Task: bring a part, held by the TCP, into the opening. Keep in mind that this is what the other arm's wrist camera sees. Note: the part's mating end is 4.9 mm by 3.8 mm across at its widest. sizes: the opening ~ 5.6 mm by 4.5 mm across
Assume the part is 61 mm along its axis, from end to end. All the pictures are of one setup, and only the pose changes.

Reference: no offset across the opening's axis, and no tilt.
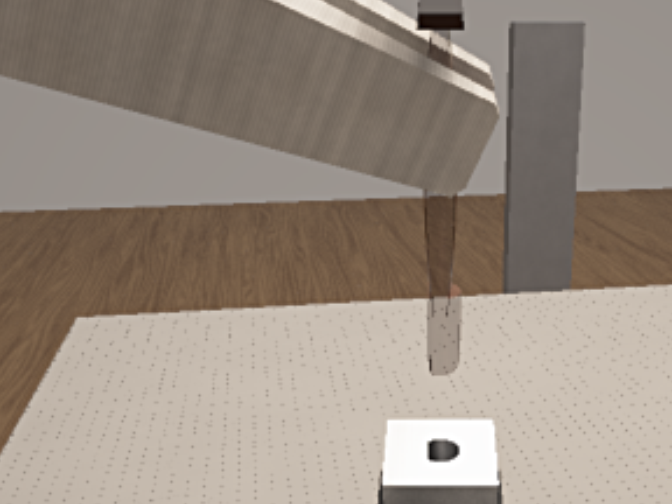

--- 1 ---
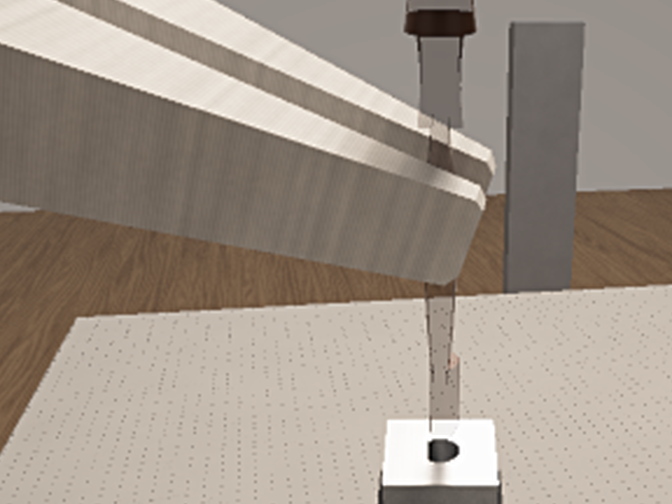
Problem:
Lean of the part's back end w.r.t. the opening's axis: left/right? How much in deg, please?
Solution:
0°
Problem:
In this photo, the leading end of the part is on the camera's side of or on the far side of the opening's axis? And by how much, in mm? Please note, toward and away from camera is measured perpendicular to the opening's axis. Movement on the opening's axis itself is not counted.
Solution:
0.0 mm
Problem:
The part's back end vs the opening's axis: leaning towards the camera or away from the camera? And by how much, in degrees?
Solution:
0°
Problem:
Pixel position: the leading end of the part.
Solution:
(440, 430)

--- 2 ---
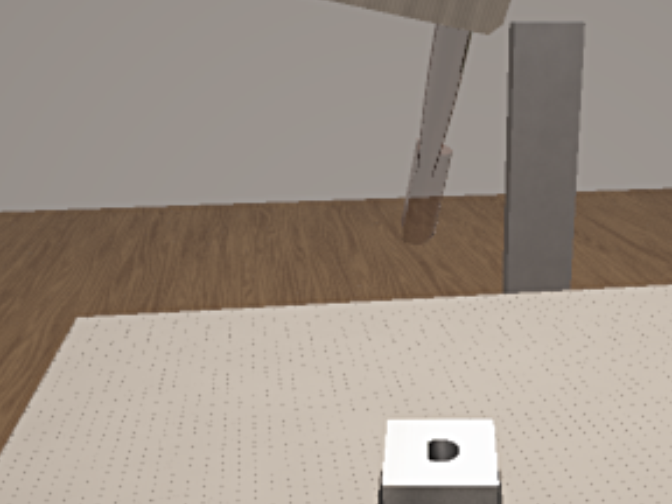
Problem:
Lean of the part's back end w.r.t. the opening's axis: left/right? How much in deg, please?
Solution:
Right, 11°
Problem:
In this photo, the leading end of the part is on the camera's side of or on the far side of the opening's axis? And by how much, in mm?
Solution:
Far side, 0.1 mm
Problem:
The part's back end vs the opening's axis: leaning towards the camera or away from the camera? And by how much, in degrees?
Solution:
Away, 1°
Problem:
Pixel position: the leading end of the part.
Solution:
(412, 237)

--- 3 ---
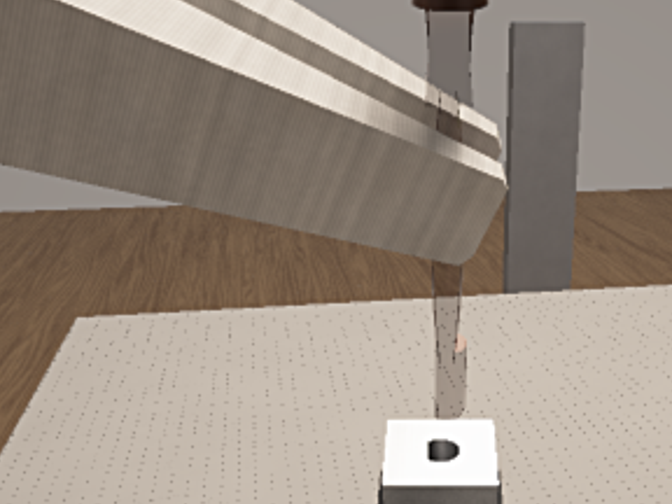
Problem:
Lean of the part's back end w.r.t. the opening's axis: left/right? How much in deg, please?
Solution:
0°
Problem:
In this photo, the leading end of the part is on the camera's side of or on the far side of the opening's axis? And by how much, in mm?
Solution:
Camera's side, 1.0 mm
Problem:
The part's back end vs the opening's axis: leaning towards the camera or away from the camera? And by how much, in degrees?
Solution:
Towards, 3°
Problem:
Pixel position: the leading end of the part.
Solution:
(445, 413)

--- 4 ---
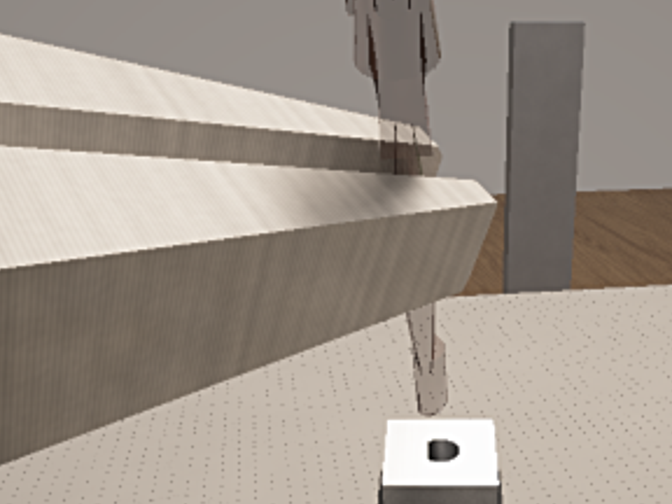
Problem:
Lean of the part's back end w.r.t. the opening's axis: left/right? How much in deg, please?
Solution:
Left, 3°
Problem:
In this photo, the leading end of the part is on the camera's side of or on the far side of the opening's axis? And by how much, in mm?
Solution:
Camera's side, 0.8 mm
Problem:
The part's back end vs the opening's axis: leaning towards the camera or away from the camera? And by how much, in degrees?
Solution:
Towards, 18°
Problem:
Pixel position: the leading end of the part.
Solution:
(428, 404)

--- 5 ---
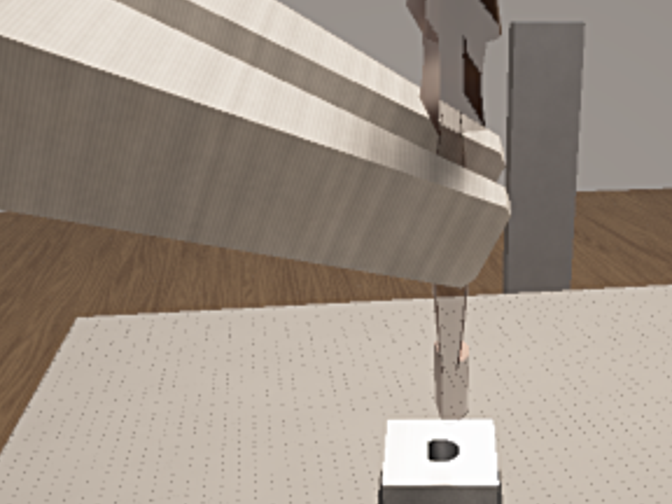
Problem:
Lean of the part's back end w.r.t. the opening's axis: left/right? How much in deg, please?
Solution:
0°
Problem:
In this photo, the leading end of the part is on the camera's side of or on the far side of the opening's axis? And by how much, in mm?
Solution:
Camera's side, 0.1 mm
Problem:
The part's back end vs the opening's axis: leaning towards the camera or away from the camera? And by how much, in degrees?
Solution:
Towards, 9°
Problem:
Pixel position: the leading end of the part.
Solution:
(448, 415)

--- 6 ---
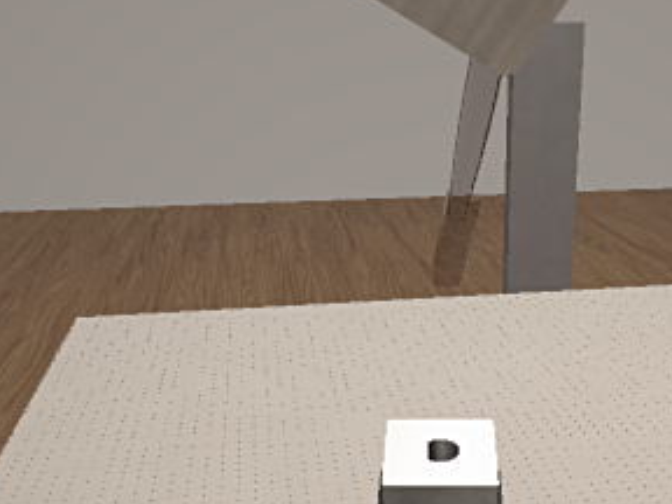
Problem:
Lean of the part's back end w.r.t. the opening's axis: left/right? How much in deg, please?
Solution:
Right, 11°
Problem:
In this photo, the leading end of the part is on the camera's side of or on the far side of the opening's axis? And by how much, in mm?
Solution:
Far side, 1.5 mm
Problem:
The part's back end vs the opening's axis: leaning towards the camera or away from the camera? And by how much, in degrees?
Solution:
Away, 5°
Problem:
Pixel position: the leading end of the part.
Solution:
(442, 281)

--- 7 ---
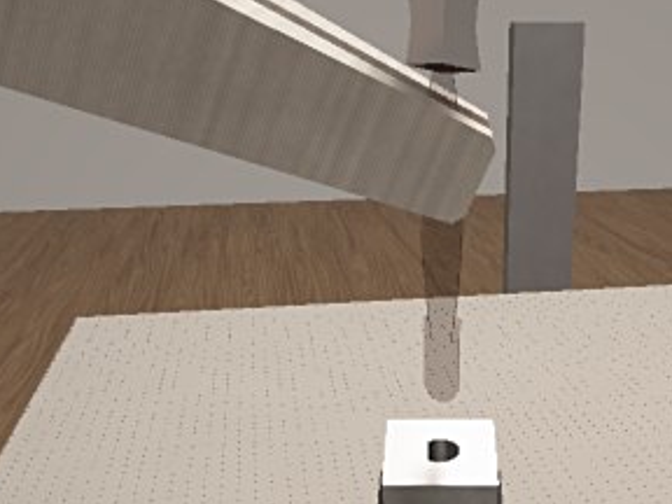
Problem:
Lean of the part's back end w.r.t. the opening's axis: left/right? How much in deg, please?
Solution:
0°
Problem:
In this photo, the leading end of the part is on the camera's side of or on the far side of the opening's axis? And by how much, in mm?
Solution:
Far side, 3.0 mm
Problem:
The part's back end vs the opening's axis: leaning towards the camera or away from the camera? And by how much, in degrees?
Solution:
Away, 6°
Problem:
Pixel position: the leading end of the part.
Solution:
(440, 396)
